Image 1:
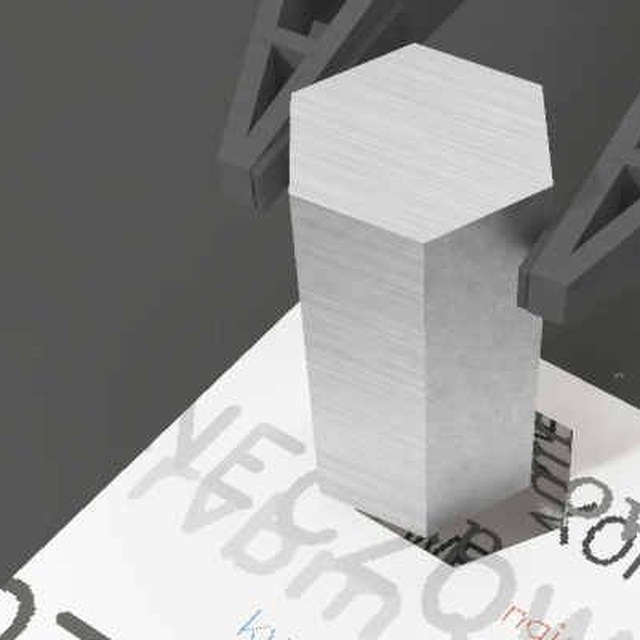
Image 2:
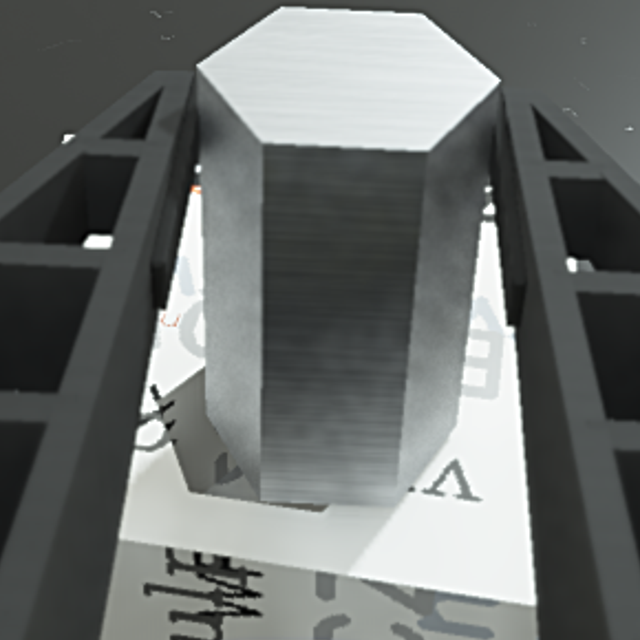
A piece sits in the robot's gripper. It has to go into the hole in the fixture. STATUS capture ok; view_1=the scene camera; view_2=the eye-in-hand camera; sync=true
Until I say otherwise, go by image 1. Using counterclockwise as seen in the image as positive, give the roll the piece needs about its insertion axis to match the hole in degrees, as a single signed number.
-8
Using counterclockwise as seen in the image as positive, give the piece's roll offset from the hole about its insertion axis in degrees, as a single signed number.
8
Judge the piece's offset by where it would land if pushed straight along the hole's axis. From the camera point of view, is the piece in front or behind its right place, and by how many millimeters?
Behind, 4.1 mm
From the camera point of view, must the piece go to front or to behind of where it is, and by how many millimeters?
To front, 4.1 mm
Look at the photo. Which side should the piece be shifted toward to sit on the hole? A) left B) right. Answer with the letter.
B
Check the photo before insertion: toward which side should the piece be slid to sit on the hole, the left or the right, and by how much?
The right, 6.2 mm
